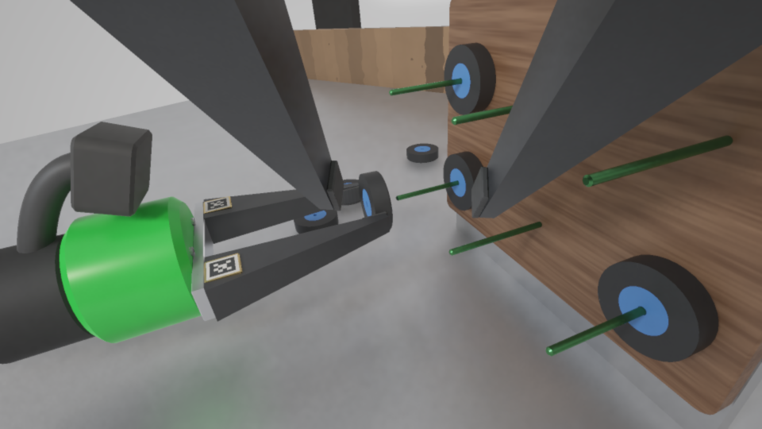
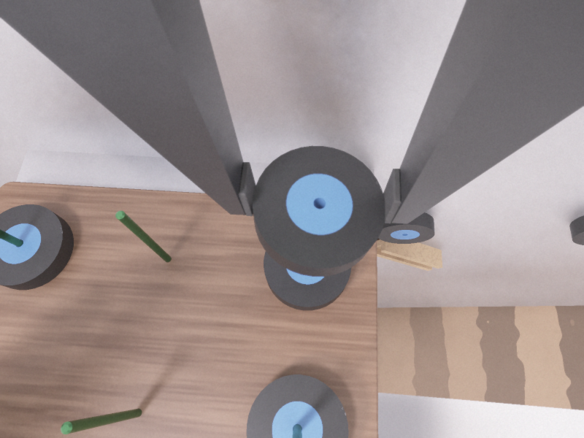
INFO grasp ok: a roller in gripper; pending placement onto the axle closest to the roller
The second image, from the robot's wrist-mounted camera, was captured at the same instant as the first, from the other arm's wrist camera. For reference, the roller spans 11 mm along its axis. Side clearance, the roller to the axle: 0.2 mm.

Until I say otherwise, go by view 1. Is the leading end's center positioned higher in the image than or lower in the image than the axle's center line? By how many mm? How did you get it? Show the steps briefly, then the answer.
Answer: Leading end at (382, 200), axle at (396, 198)
Gap along the axis ≈ 9.1 mm
Pushed straight on, it lands at (395, 197)
Its miss has a component of 1.2 px toward the top of the picture
Scale that way ≈ 1.49 px/mm
Offset = 1.2 / 1.49 = 0.8 mm
=> 0.8 mm higher
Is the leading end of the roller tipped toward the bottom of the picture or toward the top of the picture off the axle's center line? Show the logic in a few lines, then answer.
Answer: Leading end at (382, 200)
10 mm back along its center line: (368, 203)
If it were straight, that would be at (368, 204)
The difference has a component of 0.5 px toward the top of the picture
At about 1.52 px/mm, that's 0.5 / 1.52 = 0.3 mm
Its tail end leans asin(0.3 / 10) = 2° that way, so its leading end points toward the bottom of the picture
=> down
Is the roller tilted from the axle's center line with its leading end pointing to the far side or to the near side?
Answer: near side
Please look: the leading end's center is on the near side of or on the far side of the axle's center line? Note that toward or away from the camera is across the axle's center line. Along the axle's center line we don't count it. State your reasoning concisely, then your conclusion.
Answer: View 1: leading end at (382, 200), axle at (396, 198)
View 2: leading end at (315, 216), axle at (310, 226)
Let g be the gap along the axis, d the offset away from view 1's camera, and s the offset downward in view 1
s ≈ -0.8 mm
In view 1 it looks 9.0 mm out along the axis: 0.94 g + 0.33 d = 9.0
In view 2 it looks 1.4 mm across the axis (right is positive): 0.86 d - 0.51 s = 1.4
Solving: g = 9.2 mm, d = 1.2 mm
=> far side
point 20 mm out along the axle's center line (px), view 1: (368, 205)
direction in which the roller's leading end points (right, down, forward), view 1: [0.95, -0.22, 0.23]
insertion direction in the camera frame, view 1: [0.93, -0.25, 0.28]
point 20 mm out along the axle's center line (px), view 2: (312, 202)
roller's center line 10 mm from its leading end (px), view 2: (319, 204)
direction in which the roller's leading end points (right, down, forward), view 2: [-0.05, 0.36, 0.93]
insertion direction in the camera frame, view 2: [0.02, 0.37, 0.93]
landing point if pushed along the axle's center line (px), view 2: (314, 226)
